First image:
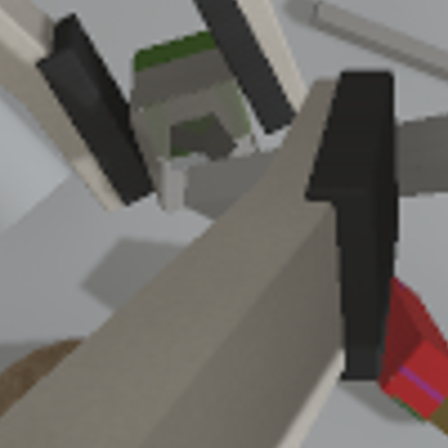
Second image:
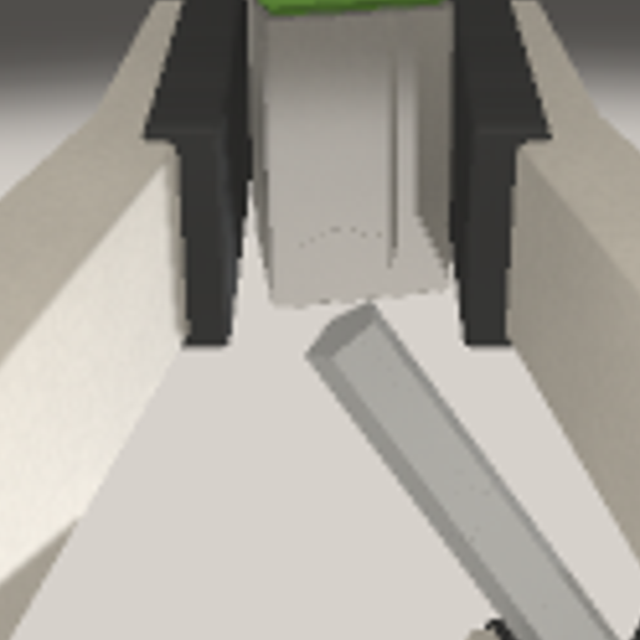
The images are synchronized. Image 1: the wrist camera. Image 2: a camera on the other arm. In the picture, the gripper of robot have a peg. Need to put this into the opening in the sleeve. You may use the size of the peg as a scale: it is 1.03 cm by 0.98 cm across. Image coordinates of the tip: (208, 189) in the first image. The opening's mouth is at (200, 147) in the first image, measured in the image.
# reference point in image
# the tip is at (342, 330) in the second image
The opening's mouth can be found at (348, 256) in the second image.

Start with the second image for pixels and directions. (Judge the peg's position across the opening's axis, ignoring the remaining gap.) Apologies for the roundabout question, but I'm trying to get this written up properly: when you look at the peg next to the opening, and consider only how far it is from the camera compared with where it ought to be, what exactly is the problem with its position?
It's too far from the camera
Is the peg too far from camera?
Yes
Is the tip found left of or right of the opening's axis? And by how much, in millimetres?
Left, 0.9 mm
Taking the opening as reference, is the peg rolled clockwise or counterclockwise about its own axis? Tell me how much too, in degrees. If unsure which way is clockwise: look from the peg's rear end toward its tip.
Clockwise, 12.6 degrees
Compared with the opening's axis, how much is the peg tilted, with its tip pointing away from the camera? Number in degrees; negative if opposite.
7.0
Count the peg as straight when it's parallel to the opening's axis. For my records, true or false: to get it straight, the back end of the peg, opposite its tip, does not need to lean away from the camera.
False
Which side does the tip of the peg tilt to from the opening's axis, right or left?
Left
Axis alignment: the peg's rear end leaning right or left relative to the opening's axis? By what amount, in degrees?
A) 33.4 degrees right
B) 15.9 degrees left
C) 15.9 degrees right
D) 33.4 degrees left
A
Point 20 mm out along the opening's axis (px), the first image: (205, 181)
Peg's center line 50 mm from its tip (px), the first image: (396, 157)
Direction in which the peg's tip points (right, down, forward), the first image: [-0.68, 0.15, 0.72]
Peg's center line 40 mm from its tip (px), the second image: (526, 579)
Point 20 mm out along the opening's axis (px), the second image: (351, 408)
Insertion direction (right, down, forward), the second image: [-0.02, -0.95, -0.31]
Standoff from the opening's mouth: 12.0 mm
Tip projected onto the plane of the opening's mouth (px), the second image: (340, 239)
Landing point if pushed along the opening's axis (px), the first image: (205, 168)
